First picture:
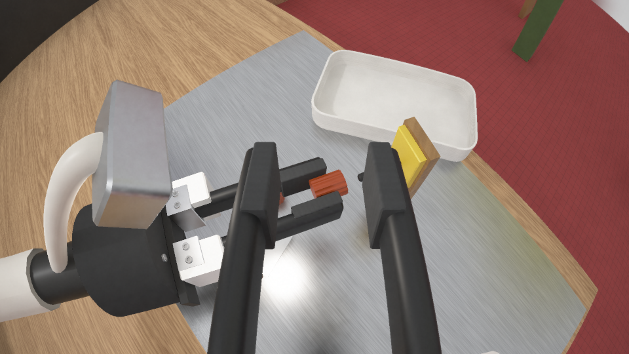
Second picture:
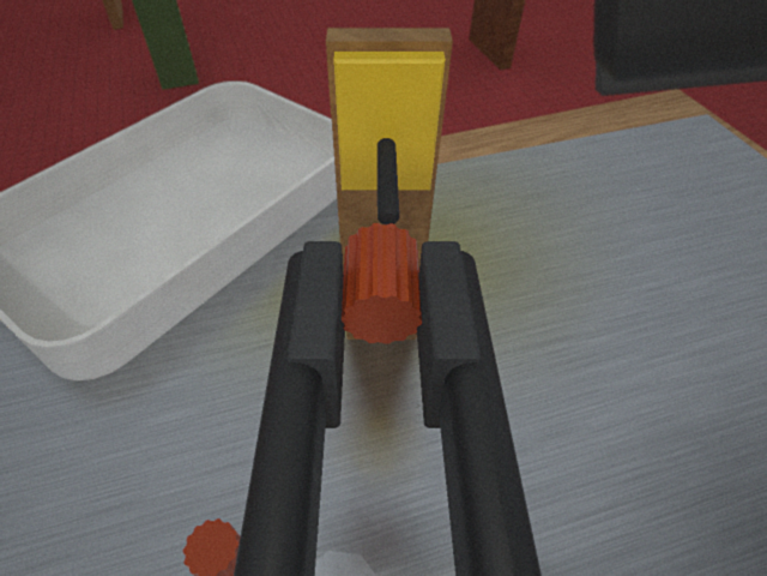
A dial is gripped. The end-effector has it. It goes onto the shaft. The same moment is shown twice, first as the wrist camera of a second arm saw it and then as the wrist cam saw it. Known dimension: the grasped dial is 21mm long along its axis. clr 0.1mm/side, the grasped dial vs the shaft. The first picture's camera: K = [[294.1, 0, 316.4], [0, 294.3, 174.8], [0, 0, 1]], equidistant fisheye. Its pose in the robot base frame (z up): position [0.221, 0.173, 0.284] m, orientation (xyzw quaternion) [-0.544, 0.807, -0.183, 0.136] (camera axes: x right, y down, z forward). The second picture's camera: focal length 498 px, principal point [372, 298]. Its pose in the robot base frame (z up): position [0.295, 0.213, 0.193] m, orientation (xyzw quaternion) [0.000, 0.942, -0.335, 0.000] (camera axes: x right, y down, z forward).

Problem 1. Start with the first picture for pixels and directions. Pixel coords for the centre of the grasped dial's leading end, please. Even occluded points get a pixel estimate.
[343, 181]

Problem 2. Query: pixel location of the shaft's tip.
[358, 178]

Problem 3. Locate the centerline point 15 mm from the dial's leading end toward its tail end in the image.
[321, 189]

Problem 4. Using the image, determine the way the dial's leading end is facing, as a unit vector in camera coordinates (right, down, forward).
[0.93, -0.33, 0.14]

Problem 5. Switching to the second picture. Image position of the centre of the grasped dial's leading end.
[381, 250]

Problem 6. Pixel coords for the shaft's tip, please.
[388, 219]

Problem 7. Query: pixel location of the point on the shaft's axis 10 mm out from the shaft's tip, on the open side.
[389, 247]

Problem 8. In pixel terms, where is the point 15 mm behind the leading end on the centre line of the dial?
[381, 299]

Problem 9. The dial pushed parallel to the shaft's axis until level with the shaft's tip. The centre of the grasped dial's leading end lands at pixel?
[381, 220]

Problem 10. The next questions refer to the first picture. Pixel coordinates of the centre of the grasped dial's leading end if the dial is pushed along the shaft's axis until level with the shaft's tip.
[357, 176]
